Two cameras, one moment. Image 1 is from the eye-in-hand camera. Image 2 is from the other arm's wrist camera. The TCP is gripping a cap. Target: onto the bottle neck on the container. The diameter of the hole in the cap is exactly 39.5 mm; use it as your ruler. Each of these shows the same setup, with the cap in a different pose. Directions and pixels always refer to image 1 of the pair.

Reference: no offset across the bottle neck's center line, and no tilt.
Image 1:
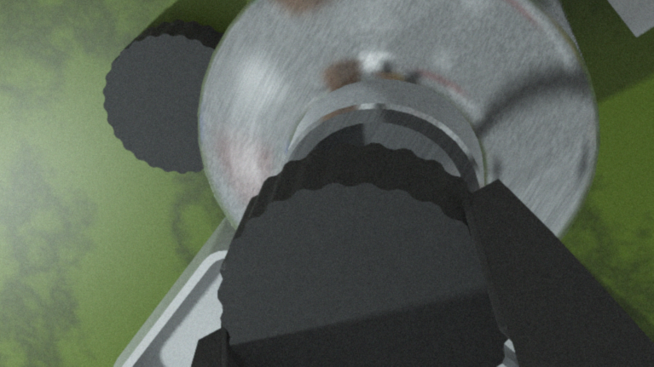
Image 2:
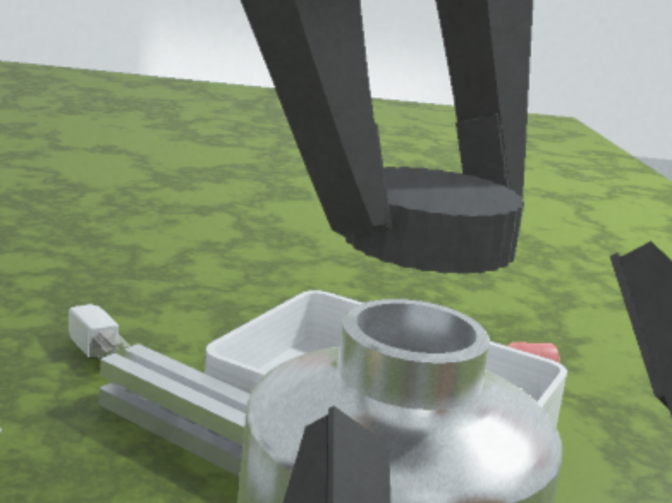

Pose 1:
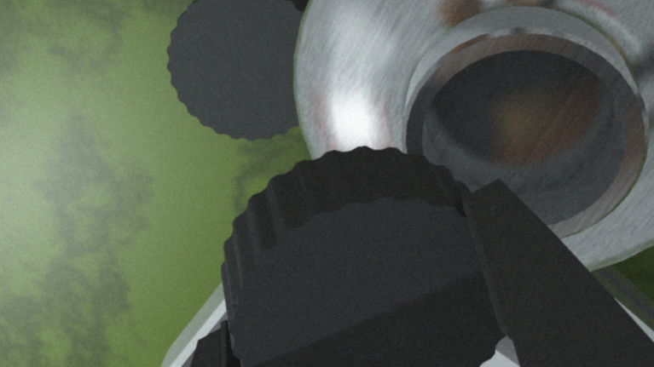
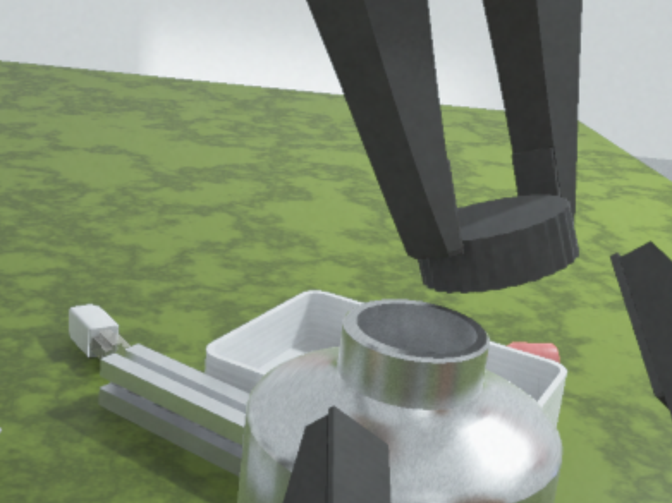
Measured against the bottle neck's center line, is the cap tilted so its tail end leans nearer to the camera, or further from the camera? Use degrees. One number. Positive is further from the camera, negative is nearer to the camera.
8

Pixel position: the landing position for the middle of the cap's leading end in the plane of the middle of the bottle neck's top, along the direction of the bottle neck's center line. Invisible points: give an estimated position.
(361,225)

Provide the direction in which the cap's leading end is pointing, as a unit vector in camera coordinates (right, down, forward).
[-0.09, -0.48, 0.87]
